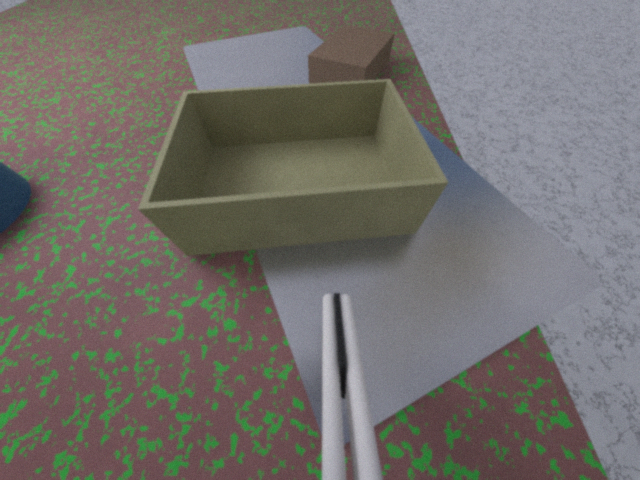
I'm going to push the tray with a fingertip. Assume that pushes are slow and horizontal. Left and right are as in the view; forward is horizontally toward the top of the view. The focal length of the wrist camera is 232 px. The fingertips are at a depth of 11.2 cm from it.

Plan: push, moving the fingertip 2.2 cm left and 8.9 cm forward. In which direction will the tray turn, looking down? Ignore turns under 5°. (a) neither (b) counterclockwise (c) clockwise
a
